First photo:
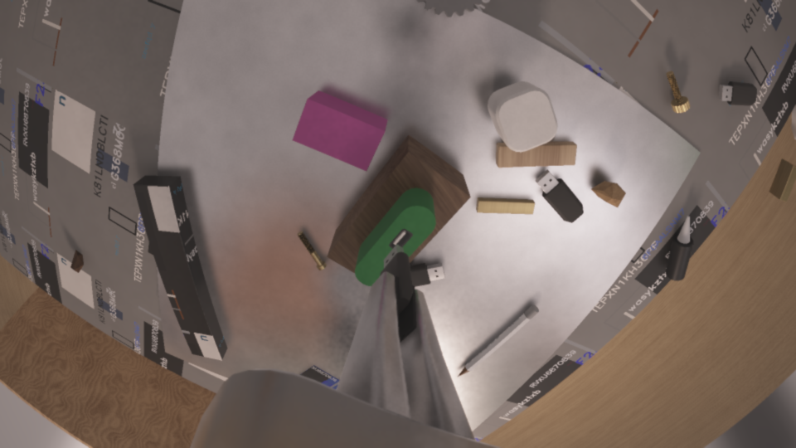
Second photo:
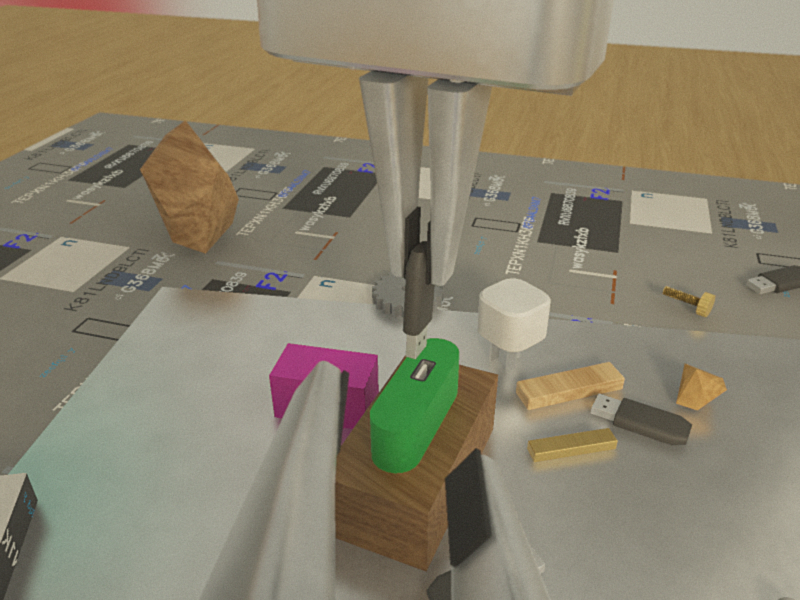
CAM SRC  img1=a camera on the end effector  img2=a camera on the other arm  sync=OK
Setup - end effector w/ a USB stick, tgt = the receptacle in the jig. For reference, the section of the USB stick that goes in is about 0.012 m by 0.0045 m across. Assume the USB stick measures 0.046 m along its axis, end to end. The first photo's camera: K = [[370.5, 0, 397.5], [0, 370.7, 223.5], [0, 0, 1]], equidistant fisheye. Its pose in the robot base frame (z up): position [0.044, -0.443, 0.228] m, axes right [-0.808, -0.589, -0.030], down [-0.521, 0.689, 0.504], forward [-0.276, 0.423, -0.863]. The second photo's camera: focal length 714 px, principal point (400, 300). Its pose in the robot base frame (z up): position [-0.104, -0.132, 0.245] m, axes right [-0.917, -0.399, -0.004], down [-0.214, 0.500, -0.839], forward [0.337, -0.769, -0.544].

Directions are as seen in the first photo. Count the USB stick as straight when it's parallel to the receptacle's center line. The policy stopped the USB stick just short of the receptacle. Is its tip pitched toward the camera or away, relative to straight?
Its tip is pitched away from the camera.

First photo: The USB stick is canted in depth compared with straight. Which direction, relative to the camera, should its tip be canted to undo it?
Toward the camera

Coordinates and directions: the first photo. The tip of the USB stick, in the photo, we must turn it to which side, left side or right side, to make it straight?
right

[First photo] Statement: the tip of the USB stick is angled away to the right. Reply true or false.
false

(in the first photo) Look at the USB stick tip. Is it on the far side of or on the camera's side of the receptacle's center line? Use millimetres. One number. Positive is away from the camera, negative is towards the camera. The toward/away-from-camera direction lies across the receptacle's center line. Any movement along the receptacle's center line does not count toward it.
+2

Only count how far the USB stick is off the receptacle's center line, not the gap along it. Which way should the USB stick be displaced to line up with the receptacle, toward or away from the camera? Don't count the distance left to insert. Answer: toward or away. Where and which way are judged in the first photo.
toward
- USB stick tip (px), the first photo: (393, 254)
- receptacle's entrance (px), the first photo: (400, 240)
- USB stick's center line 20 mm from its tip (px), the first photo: (394, 274)
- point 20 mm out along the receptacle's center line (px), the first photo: (399, 261)
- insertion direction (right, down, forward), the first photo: [0.03, -0.50, 0.86]
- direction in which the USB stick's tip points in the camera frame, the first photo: [-0.04, -0.42, 0.90]
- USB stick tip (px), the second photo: (415, 351)
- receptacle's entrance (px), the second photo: (423, 370)
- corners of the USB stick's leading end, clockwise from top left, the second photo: (416, 343), (426, 345), (415, 359), (405, 356)
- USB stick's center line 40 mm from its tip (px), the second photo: (421, 261)
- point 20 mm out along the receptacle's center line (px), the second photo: (423, 331)
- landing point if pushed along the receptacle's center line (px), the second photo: (415, 373)
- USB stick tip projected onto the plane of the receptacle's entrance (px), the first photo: (394, 242)

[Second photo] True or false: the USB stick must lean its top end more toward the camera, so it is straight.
True
